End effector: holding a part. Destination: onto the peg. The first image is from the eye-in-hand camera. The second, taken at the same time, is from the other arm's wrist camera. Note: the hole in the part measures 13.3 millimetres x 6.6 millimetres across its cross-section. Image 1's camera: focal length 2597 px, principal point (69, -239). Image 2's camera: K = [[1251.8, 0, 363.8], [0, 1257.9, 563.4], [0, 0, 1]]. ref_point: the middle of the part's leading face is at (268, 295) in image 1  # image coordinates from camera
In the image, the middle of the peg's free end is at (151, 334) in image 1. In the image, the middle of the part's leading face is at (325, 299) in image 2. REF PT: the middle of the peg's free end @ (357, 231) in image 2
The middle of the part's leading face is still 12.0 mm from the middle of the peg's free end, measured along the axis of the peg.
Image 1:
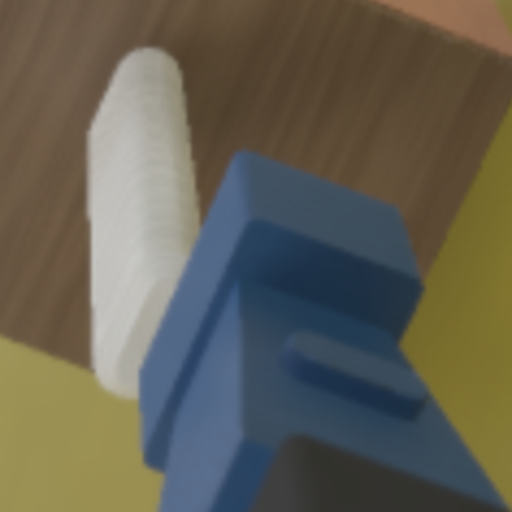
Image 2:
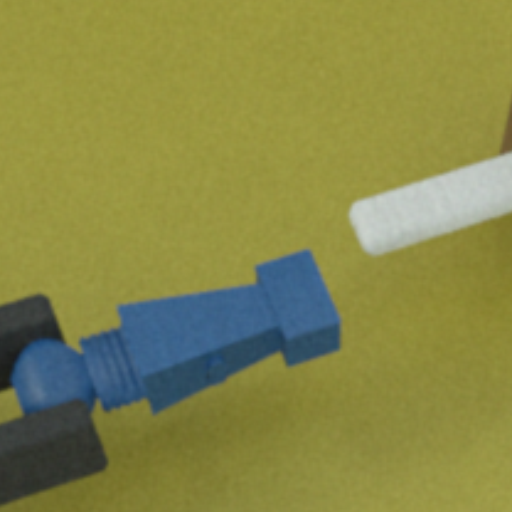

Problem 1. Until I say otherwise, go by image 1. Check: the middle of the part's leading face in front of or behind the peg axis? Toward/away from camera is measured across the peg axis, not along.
In front
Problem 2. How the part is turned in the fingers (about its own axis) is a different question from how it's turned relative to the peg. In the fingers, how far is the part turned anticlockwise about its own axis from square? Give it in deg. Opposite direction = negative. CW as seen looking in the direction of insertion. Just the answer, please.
0
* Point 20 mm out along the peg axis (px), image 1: (160, 458)
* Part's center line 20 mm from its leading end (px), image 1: (291, 425)
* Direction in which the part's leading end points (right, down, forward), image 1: [0.00, -0.23, 0.97]
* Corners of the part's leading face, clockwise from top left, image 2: (309, 246), (342, 321), (340, 351), (309, 279)
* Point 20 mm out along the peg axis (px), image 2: (273, 259)
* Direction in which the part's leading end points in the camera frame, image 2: [0.93, -0.33, 0.15]
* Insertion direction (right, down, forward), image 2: [0.93, -0.34, 0.15]
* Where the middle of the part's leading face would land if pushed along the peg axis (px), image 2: (375, 283)
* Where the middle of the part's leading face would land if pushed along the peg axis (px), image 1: (256, 229)
